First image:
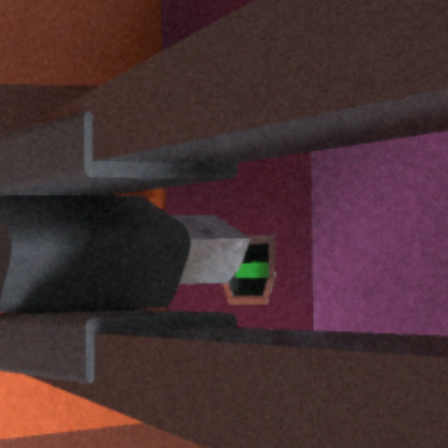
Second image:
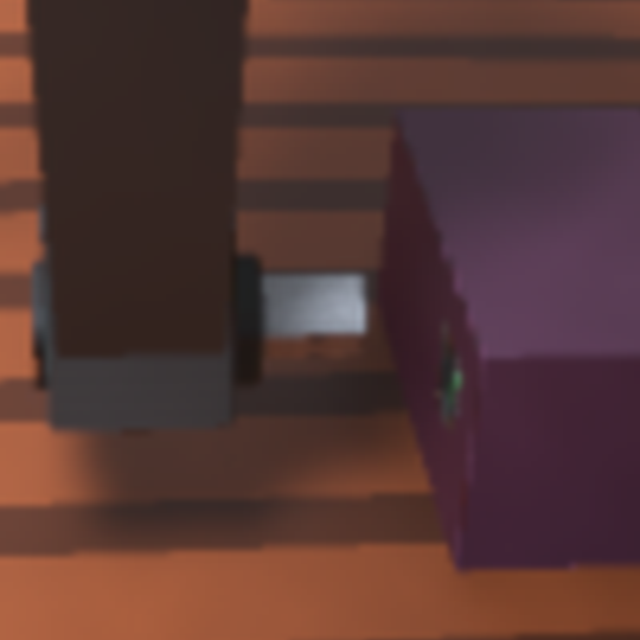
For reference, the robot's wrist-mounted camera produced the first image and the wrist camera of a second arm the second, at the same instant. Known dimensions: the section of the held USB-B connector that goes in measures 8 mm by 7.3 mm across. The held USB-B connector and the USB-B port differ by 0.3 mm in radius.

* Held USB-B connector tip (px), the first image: x=225, y=250
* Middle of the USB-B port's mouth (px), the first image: x=247, y=270
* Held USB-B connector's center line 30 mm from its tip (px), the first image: x=37, y=253
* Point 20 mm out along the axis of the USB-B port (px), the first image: x=136, y=275
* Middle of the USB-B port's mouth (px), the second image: x=448, y=382
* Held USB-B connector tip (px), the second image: x=361, y=317
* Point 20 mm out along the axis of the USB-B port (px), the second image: x=283, y=384
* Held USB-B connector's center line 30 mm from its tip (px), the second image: x=105, y=324
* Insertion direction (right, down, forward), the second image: [0.99, -0.02, 0.16]
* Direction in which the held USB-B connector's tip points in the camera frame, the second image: [0.99, -0.03, 0.12]
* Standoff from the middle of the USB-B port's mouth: 11 mm
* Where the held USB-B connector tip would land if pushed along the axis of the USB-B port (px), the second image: x=450, y=316
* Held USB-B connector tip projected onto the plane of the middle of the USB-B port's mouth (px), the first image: x=284, y=247

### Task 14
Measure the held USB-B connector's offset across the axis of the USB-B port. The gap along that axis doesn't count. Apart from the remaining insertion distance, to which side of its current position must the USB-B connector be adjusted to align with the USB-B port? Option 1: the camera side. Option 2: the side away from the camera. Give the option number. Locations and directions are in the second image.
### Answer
2

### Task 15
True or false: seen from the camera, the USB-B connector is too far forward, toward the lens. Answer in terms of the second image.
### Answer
True

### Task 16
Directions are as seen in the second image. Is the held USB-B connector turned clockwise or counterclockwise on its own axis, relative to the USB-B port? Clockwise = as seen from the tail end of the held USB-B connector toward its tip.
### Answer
Clockwise

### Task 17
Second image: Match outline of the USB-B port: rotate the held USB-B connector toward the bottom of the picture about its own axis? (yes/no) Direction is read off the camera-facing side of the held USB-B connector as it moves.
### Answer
No

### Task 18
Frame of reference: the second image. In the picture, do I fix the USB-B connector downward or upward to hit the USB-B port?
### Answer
Fix it downward in the picture.

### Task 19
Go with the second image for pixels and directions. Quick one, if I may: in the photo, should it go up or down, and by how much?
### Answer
Down, 8 mm

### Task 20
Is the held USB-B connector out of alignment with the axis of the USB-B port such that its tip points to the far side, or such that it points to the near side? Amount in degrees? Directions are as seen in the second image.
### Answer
Near side, 2 degrees

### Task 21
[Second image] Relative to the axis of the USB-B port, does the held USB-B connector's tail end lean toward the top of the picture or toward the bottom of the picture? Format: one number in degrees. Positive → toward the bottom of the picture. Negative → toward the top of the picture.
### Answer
1

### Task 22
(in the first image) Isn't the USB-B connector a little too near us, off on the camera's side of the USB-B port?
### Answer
Yes

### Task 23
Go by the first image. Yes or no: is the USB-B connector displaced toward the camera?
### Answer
Yes
